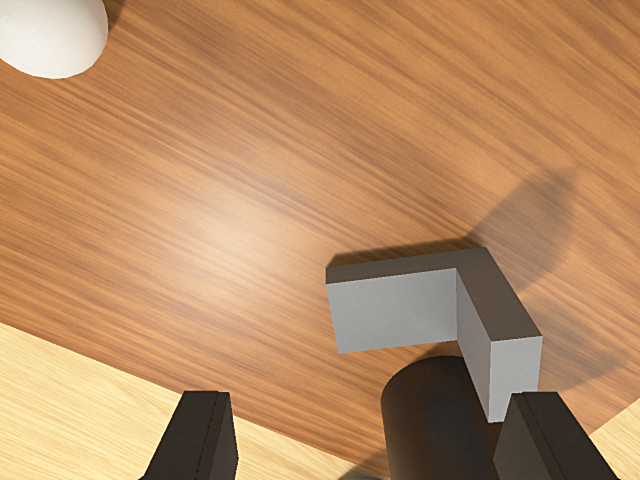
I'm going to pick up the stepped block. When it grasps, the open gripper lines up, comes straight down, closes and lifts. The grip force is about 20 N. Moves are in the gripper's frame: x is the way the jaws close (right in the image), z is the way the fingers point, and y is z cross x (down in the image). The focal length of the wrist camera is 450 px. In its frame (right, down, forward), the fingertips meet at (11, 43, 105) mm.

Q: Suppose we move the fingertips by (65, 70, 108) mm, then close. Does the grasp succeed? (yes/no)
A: yes

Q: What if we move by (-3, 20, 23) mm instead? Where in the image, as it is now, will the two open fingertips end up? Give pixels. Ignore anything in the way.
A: (245, 405) and (452, 406)
